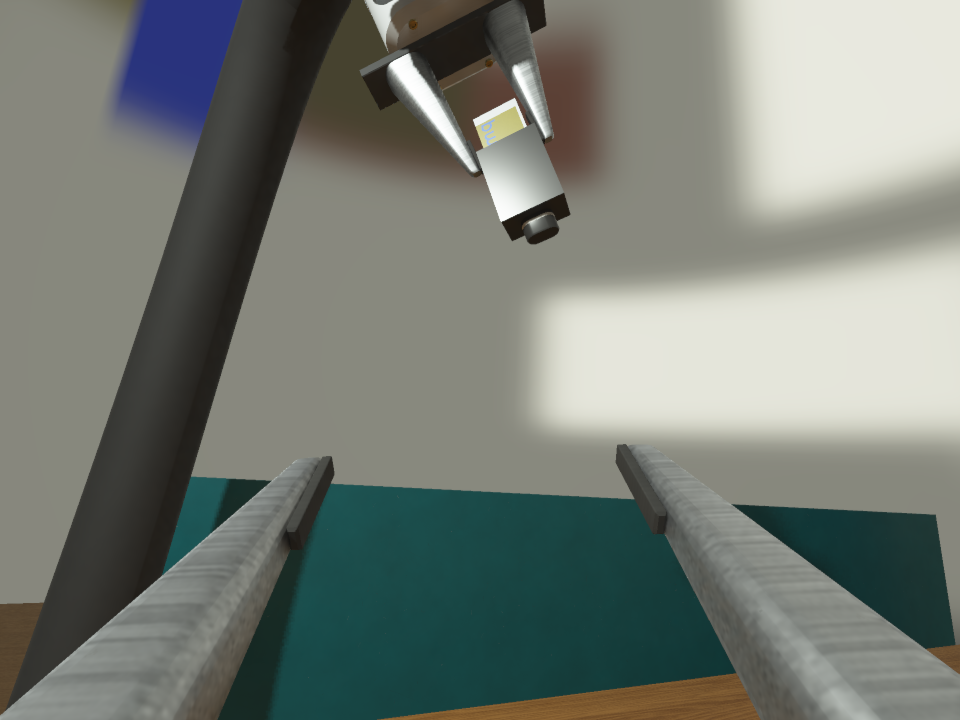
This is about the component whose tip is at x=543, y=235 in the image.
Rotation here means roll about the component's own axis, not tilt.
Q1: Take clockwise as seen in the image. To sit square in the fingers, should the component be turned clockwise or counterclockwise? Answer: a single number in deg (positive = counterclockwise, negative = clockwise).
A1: -6
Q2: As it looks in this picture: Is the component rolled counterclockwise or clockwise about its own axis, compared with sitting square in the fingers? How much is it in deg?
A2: 6° counterclockwise
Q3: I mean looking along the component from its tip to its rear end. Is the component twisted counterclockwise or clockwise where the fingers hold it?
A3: Counterclockwise
